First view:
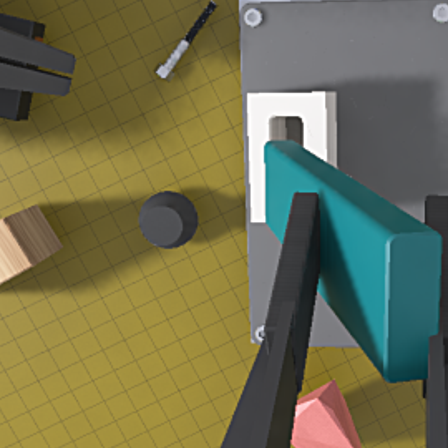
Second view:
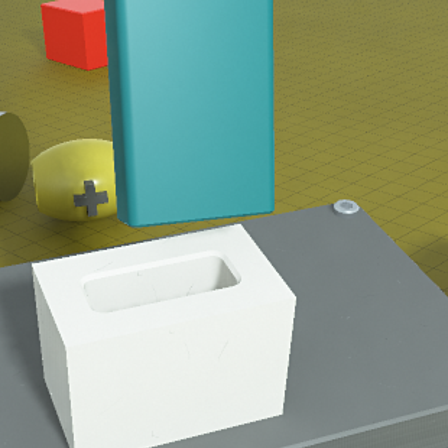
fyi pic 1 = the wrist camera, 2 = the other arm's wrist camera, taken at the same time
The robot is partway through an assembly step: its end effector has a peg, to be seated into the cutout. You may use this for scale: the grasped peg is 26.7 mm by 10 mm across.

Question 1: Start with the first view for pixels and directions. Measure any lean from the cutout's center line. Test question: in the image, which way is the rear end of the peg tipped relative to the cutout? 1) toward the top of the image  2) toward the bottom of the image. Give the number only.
2

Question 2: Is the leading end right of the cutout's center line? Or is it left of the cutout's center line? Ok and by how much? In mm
left, 0.2 mm

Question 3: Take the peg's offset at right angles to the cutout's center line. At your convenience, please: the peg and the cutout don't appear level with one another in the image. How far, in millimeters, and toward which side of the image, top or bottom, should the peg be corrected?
Toward the top, 6.5 mm

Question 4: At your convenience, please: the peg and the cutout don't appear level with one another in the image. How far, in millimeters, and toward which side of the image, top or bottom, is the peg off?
Toward the bottom, 6.5 mm

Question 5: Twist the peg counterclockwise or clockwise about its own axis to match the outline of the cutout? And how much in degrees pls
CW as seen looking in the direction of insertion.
counterclockwise, 1 degree

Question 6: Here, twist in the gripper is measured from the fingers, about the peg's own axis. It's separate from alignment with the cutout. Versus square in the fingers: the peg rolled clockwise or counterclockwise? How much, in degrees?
0 degrees
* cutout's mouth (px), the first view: (287, 158)
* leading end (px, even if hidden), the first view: (280, 182)
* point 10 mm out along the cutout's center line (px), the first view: (282, 161)
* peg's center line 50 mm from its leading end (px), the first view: (319, 220)
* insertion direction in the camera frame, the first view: [0.10, -0.15, 0.98]
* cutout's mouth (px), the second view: (160, 280)
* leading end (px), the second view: (196, 216)
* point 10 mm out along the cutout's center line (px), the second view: (160, 234)
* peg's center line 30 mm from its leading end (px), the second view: (189, 35)
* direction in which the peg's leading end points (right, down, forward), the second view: [0.05, 0.95, 0.31]
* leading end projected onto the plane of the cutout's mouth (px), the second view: (194, 274)
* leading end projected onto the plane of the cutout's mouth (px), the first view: (287, 178)
